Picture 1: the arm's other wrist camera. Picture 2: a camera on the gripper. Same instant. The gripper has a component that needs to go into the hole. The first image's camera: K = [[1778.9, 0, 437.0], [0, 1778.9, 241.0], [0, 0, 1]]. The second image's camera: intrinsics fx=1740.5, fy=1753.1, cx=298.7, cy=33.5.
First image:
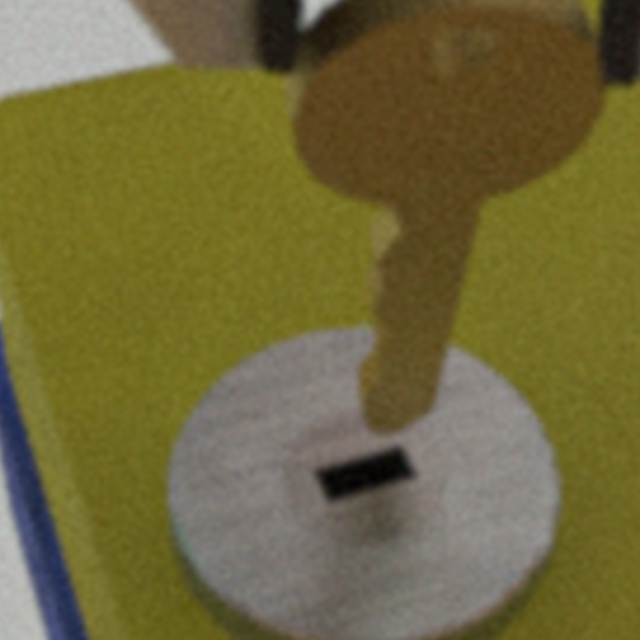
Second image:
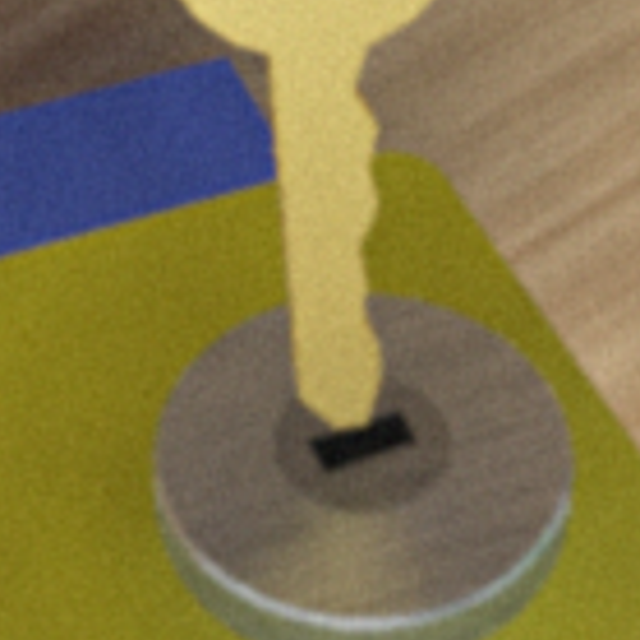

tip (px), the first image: [382, 419]
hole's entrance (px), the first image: [365, 474]
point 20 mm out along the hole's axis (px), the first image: [375, 301]
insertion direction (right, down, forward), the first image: [-0.06, 0.68, 0.73]
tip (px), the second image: [348, 413]
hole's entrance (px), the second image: [362, 441]
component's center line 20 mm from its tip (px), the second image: [330, 167]
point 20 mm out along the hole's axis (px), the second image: [365, 232]
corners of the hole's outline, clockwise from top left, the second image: [306, 440], [399, 409], [418, 442], [323, 474]
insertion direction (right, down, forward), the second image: [0.01, 0.80, 0.60]
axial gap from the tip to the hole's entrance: 5 mm
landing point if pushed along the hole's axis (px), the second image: [347, 459]
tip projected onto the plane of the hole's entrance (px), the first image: [380, 457]

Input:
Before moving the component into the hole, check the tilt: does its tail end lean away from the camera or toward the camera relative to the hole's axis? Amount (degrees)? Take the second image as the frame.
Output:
8° away

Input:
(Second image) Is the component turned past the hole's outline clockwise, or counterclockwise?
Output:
clockwise

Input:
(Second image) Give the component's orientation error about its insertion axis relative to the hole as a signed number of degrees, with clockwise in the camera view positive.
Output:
12°

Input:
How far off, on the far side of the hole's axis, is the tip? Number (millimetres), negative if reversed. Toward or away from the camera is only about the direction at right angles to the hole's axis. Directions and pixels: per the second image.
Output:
-2

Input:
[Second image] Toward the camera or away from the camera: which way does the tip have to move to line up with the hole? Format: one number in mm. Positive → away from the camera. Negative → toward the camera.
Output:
2
